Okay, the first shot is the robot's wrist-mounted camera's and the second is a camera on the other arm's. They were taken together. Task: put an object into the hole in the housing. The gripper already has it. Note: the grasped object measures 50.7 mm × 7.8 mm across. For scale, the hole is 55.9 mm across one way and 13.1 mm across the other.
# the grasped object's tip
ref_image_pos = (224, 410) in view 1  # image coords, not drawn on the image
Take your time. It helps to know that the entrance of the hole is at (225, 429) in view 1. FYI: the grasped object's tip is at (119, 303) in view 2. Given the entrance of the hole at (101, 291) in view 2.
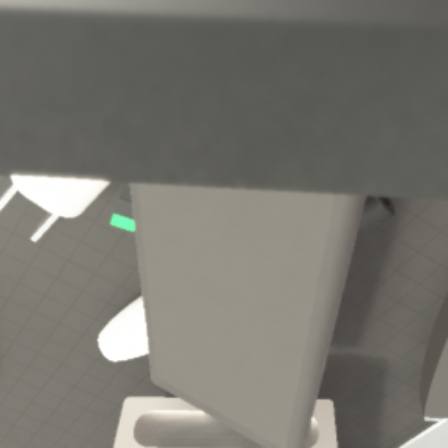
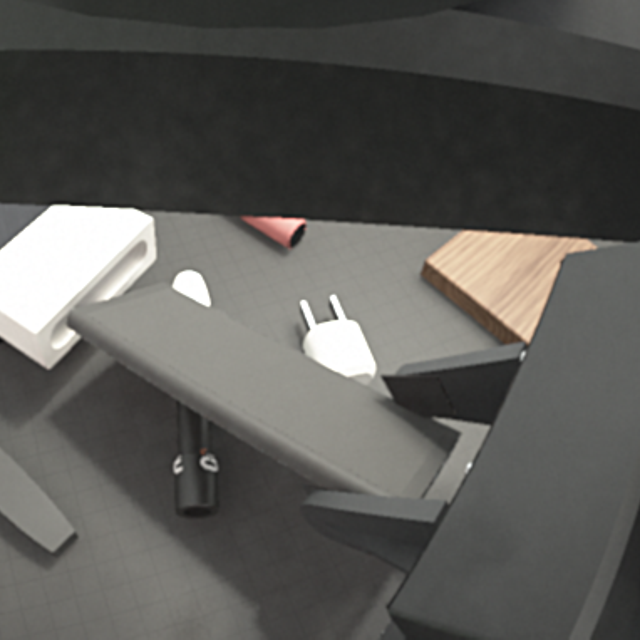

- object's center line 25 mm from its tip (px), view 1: (226, 363)
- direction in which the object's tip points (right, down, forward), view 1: [-0.02, 0.72, 0.70]
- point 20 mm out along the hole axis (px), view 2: (145, 316)
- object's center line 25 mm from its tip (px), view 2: (171, 333)
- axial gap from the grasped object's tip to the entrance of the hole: 9 mm
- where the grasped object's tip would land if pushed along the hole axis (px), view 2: (101, 293)
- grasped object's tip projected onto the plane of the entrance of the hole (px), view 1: (226, 427)

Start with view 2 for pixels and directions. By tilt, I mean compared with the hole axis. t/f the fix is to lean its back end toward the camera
false

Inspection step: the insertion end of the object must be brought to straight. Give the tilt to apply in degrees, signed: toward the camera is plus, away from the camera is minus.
9.4°

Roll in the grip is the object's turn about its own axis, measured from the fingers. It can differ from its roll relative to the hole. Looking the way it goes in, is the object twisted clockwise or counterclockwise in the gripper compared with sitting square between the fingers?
It's twisted clockwise in the gripper.

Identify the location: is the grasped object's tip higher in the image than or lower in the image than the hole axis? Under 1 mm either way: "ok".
ok

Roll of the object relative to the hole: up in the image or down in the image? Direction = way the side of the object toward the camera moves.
up

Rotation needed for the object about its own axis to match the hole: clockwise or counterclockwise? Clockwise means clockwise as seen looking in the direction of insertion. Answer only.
counterclockwise

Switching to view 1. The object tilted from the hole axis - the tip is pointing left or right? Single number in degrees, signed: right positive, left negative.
-4.2

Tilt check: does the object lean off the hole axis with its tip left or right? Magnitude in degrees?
4.2 deg left
